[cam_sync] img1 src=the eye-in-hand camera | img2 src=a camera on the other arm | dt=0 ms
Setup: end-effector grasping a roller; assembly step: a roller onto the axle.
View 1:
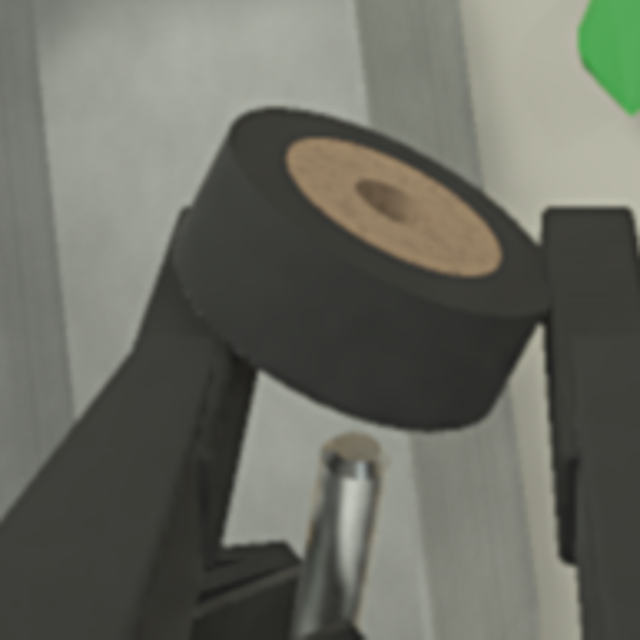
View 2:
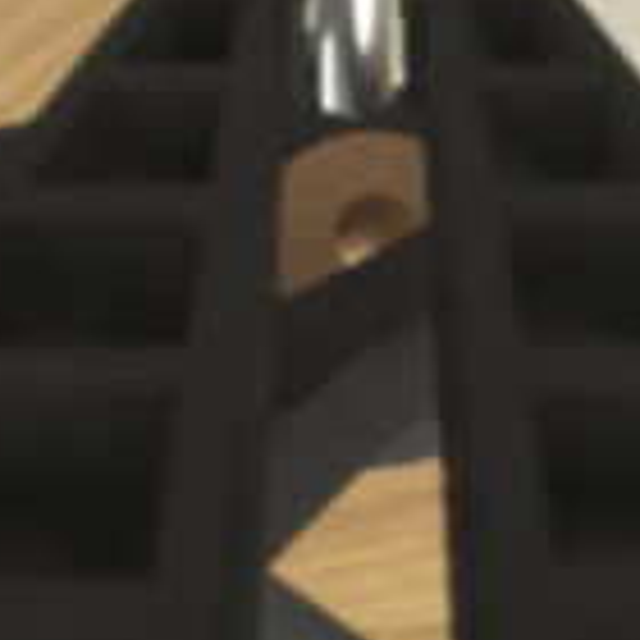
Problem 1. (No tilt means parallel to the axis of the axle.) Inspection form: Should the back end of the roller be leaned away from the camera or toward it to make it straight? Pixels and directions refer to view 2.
The back end should be leaned 17.2° toward the camera.
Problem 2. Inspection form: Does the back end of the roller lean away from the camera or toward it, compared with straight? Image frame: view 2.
The back end leans 17.2° away from the camera.
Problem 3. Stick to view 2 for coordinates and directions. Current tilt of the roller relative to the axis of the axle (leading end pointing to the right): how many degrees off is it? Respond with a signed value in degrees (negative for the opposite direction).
6.5
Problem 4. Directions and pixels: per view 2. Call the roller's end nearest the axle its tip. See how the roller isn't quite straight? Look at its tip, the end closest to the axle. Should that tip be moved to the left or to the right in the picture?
Left
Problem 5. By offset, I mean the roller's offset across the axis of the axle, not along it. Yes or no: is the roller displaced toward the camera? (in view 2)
Yes
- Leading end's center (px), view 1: (335, 318)
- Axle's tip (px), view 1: (357, 446)
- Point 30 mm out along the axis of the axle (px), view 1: (403, 174)
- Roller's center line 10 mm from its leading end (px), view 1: (380, 230)
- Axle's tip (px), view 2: (353, 98)
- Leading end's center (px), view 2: (378, 235)
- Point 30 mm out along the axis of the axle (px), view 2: (354, 319)
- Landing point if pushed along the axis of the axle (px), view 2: (379, 125)
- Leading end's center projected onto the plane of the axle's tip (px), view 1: (314, 442)
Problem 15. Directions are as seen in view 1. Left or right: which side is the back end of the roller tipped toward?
Right
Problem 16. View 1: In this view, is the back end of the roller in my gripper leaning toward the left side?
No
